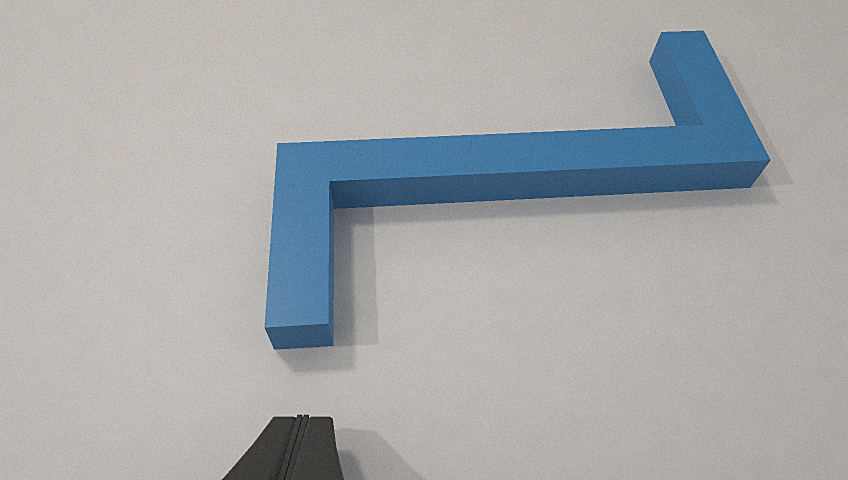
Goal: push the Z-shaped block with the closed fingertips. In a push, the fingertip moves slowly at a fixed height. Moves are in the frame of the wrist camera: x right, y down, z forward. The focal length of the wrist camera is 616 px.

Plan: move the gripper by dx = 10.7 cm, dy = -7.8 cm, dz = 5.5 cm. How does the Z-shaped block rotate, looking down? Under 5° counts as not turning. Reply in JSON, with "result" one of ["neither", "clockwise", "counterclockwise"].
{"result": "counterclockwise"}

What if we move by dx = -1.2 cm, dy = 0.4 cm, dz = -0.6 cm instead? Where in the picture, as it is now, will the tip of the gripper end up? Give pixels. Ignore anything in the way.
[248, 455]

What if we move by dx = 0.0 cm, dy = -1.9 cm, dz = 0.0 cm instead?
[304, 353]

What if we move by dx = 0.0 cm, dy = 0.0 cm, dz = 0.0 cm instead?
[304, 429]
